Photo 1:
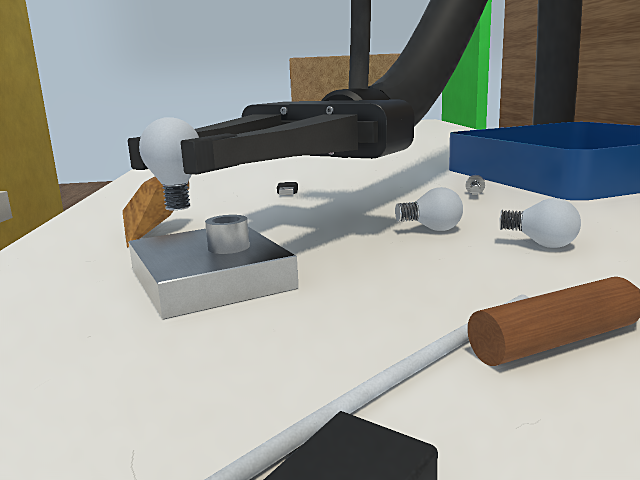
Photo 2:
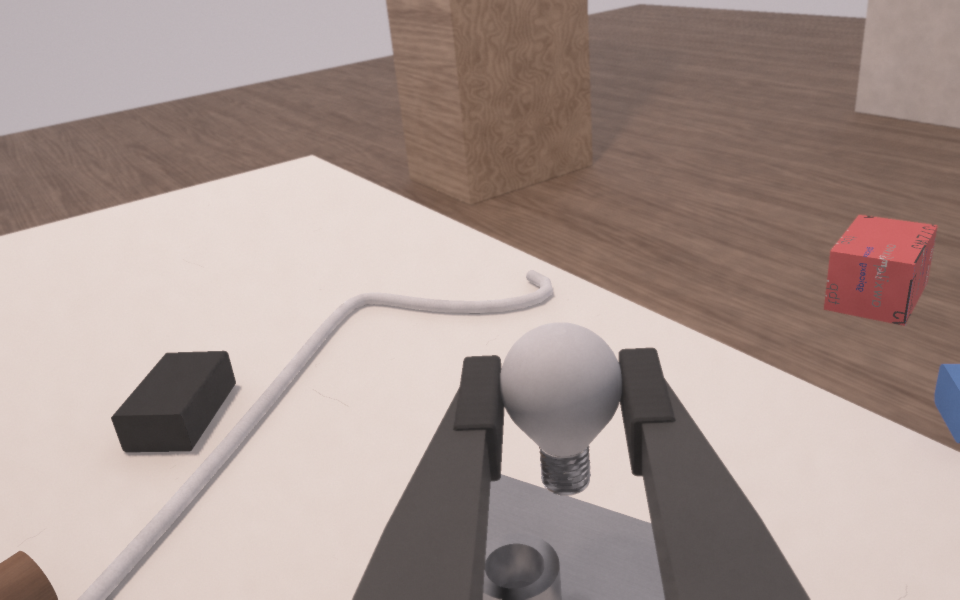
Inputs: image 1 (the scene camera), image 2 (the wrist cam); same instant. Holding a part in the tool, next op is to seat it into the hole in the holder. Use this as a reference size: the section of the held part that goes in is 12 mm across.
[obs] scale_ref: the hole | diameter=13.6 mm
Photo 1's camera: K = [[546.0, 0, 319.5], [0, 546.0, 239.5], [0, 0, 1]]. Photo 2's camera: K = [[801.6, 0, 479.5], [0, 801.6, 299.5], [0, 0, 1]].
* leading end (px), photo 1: (177, 207)
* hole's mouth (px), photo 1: (226, 219)
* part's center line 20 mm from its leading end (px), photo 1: (172, 165)
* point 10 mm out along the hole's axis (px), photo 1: (224, 199)
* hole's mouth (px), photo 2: (514, 565)
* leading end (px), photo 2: (566, 480)
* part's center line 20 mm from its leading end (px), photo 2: (562, 411)
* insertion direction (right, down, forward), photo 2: [0.09, 0.89, 0.45]
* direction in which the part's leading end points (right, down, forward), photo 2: [0.09, 0.89, 0.45]
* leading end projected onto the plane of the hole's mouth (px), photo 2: (567, 508)
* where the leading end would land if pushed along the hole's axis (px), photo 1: (180, 225)
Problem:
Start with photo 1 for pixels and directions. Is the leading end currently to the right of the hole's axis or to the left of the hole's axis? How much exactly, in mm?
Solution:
22 mm left
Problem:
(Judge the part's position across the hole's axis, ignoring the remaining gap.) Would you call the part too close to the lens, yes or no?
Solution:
Yes
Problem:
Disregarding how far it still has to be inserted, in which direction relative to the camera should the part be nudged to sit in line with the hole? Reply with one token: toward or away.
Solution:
away
